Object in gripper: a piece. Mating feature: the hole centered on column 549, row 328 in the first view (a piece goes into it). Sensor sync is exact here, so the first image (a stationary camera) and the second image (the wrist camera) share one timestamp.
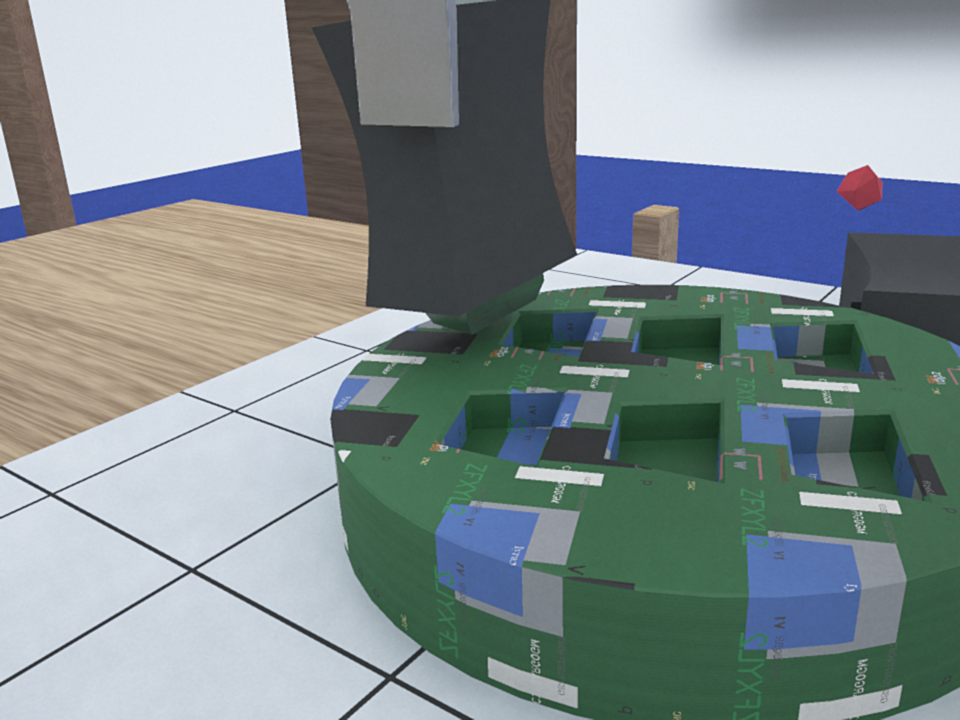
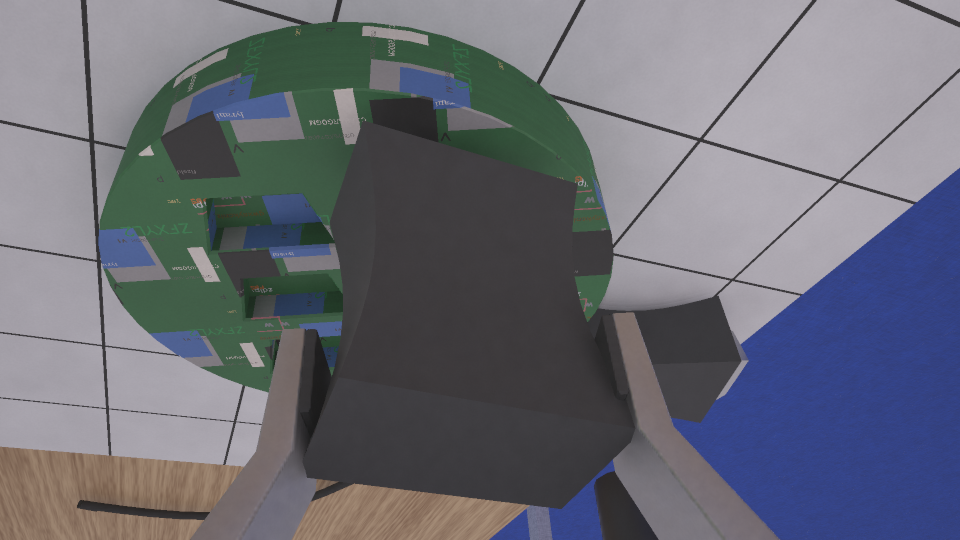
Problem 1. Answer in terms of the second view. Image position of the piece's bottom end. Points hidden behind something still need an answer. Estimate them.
(450, 178)
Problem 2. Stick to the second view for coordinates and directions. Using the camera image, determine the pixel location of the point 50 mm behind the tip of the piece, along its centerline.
(460, 333)
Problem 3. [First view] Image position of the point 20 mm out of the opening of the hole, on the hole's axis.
(548, 257)
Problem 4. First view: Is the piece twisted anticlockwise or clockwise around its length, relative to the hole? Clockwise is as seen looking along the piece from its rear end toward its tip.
clockwise
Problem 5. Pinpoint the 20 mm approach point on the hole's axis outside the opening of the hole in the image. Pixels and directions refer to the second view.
(472, 268)
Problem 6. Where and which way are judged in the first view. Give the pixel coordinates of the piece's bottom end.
(480, 313)
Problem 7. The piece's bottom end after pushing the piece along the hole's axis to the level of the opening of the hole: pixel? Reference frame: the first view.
(481, 330)
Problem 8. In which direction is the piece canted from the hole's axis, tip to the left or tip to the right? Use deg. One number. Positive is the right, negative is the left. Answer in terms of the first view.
5.9
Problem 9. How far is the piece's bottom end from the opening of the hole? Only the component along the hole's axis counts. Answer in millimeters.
4.8 mm
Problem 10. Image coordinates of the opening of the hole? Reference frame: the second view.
(468, 212)
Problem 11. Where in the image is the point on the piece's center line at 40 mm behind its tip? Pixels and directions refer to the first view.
(459, 164)
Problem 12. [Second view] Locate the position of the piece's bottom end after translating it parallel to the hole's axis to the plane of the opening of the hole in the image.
(450, 165)
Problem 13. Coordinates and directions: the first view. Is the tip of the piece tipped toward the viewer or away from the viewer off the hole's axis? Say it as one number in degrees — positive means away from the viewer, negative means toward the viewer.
-1.5
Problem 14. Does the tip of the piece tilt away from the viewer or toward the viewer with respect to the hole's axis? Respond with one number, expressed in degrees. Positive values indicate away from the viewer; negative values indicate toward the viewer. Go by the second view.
6.0
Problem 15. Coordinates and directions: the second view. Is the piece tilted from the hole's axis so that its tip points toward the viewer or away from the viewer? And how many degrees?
away, 6.0 degrees
